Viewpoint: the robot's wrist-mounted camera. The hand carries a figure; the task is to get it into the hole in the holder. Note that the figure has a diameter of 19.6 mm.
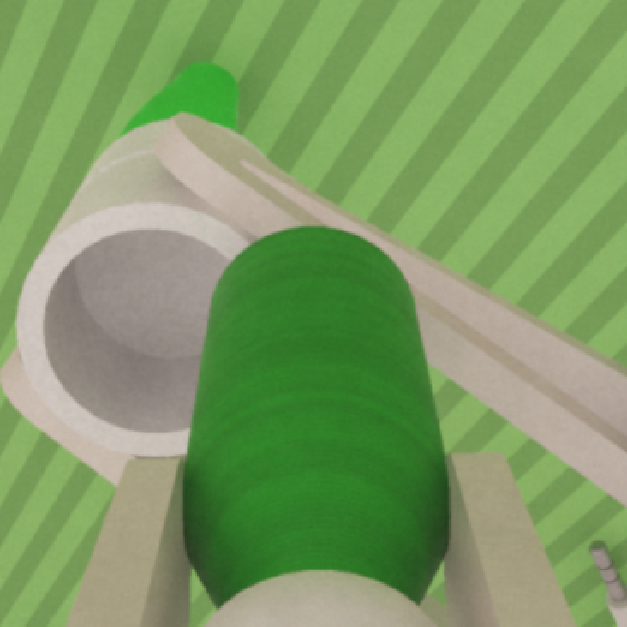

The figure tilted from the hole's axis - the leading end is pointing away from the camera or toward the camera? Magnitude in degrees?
Toward, 3°
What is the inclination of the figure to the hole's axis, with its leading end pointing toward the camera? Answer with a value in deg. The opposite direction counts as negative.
3
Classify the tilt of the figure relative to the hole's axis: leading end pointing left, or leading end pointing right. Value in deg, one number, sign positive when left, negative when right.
0
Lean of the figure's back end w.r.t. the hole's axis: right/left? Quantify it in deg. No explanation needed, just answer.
0°
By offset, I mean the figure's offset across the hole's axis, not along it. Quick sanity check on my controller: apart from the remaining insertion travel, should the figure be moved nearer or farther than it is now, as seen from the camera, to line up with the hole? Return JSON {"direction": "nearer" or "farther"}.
{"direction": "farther"}
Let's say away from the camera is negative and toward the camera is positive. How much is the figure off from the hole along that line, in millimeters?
+4.2 mm
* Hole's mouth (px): (152,333)
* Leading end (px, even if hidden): (312,321)
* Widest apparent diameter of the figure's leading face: 197 px
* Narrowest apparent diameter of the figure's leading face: 179 px
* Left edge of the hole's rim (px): (43,318)
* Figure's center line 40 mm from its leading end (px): (317,571)
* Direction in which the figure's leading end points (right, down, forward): [0.00, -0.34, 0.94]
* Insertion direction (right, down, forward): [0.00, -0.29, 0.96]
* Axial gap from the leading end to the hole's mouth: 2.1 mm
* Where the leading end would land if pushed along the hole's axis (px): (312,313)
